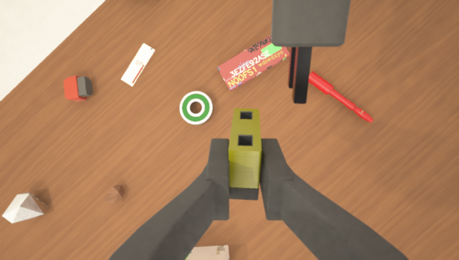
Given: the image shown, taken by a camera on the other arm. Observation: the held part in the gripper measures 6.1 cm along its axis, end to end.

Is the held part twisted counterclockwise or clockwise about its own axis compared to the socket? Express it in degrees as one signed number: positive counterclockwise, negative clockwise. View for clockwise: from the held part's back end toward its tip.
-4

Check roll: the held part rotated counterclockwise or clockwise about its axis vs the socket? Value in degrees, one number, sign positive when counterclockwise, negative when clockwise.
-4

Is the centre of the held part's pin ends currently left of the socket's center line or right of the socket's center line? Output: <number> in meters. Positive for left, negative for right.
-0.0188

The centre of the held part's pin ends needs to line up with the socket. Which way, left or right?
Left

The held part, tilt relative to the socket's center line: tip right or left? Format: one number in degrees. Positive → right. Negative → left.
2

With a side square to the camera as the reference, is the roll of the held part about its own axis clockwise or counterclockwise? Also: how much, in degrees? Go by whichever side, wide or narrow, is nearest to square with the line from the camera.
Counterclockwise, 6°

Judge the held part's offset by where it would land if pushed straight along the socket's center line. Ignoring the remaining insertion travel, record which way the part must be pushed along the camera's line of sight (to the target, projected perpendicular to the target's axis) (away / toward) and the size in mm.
Away, 6.1 mm

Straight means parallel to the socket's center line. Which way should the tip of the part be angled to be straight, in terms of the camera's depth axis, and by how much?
Away from the camera, 9°

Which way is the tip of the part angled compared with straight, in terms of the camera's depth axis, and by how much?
Toward the camera, 9°

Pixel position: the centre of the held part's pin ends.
(295,93)

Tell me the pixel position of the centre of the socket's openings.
(245,126)

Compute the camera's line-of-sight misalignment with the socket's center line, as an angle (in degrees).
60°

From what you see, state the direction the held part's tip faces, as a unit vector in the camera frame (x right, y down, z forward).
[0.01, 0.93, 0.38]

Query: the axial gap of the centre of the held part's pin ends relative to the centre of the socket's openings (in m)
0.0193 m

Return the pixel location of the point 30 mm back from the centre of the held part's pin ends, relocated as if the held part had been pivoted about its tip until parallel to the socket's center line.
(307,3)

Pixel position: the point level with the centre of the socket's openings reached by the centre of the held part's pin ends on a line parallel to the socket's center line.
(289,137)
